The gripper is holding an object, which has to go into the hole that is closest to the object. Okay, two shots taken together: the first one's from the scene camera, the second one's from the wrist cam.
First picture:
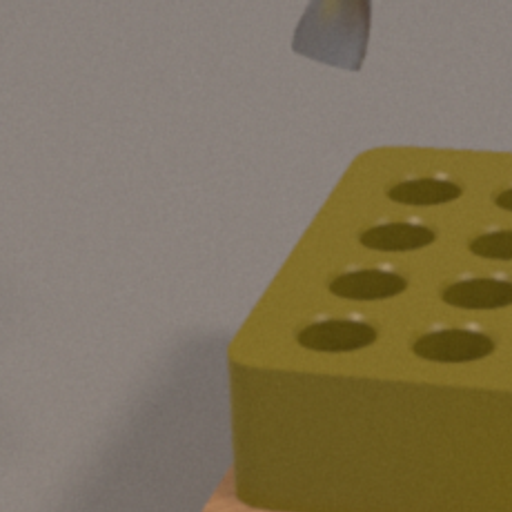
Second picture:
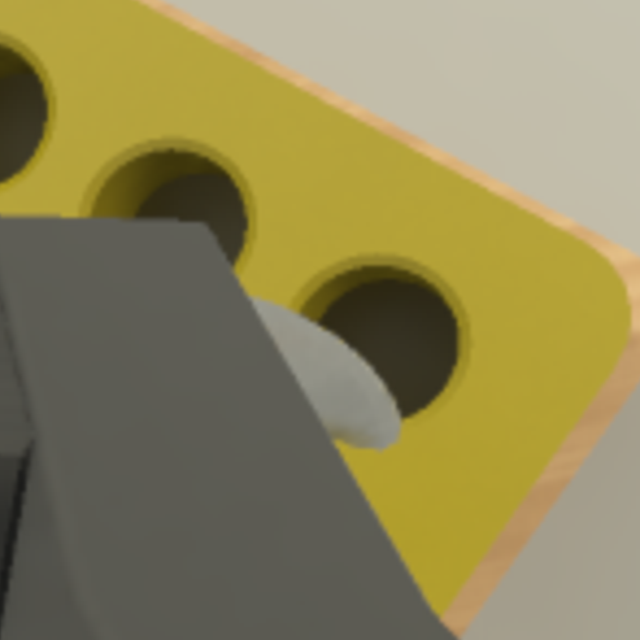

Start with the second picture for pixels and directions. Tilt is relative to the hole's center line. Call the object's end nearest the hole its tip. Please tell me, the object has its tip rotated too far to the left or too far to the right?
Too far to the right.
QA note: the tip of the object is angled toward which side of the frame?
Right
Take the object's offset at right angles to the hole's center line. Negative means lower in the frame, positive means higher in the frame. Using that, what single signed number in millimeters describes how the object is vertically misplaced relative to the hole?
-3.3 mm
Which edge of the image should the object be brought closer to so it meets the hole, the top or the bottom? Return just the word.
top
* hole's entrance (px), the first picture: (336, 331)
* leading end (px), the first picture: (325, 59)
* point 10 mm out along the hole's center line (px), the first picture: (334, 270)
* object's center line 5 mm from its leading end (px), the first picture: (335, 25)
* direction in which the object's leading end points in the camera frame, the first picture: [-0.21, 0.88, 0.43]
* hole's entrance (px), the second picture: (373, 345)
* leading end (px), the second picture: (323, 384)
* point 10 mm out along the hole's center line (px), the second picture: (365, 341)
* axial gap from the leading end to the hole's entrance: 41.0 mm
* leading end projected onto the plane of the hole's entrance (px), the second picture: (364, 390)
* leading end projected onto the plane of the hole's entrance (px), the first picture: (334, 321)
